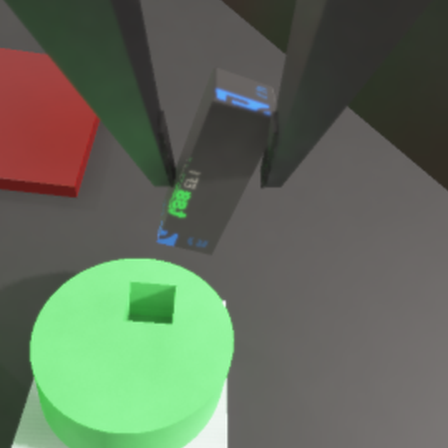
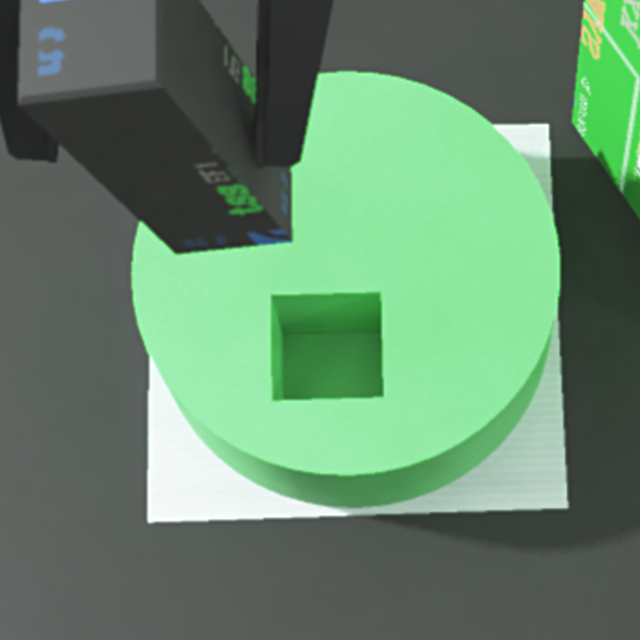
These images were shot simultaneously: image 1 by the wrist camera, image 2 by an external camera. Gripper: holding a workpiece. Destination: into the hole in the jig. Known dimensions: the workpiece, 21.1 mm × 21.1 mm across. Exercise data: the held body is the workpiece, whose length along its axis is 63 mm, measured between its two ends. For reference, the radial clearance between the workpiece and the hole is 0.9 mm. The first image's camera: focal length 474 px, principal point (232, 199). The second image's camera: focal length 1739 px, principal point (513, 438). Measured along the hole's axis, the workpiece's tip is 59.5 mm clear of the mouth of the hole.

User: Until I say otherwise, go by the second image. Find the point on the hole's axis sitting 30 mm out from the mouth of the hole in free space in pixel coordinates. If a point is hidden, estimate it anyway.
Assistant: (316, 297)
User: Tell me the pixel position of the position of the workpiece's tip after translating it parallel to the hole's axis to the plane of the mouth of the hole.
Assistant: (269, 305)
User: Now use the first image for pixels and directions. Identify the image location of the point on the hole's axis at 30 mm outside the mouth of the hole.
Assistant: (153, 260)
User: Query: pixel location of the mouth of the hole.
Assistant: (150, 302)
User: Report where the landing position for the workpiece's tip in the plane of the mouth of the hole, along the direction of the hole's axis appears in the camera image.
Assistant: (173, 320)
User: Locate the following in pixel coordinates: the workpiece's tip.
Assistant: (185, 230)
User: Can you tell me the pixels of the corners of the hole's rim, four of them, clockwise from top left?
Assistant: (130, 281), (176, 285), (172, 324), (122, 320)
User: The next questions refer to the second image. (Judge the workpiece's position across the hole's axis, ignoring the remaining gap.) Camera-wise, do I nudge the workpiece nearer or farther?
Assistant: nearer
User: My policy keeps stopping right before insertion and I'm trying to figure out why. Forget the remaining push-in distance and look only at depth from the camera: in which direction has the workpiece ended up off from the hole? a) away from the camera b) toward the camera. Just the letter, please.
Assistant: a
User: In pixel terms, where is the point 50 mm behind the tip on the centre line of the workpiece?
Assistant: (125, 66)
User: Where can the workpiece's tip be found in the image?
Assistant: (235, 193)
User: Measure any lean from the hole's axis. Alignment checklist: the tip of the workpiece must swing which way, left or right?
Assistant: left
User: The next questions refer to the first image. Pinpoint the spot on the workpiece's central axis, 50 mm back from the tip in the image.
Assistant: (230, 126)
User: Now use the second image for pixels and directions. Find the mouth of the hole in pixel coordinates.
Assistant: (326, 345)
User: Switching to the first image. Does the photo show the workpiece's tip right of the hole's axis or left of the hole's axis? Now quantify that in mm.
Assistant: Right, 12 mm
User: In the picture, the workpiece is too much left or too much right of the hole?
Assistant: Too much right
